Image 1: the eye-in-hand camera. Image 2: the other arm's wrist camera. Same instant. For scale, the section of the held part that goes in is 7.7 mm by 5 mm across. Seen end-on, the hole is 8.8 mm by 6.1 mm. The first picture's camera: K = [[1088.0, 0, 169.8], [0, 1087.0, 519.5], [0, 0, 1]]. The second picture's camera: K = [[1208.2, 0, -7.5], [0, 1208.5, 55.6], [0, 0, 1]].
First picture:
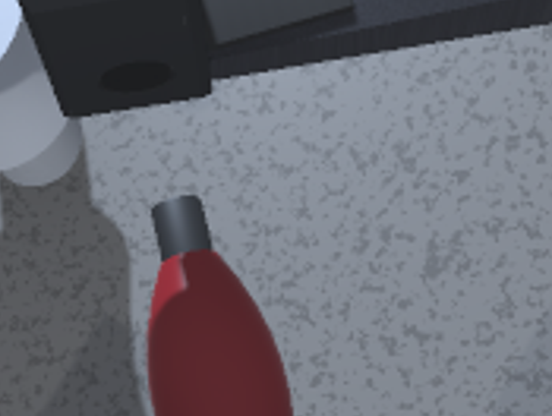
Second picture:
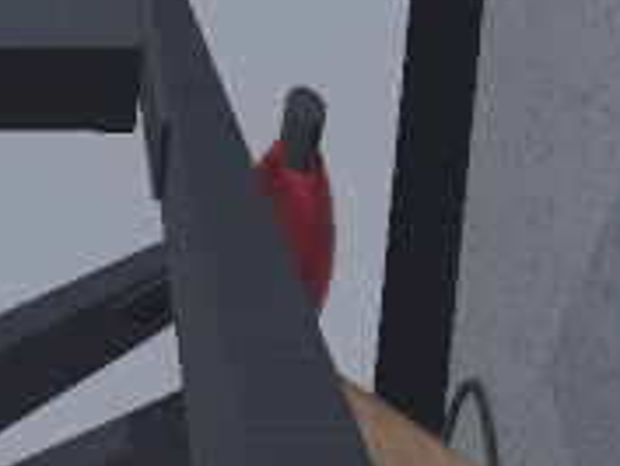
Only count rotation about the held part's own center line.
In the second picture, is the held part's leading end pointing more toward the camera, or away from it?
Toward
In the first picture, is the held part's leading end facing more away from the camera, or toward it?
Away
